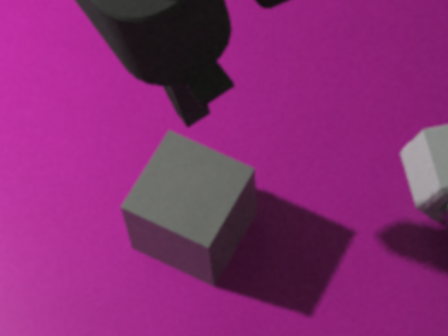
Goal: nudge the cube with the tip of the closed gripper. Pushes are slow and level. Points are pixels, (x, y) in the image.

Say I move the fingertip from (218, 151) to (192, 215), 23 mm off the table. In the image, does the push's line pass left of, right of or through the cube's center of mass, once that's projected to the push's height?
Through it

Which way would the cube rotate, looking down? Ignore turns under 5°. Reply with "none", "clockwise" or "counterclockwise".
none
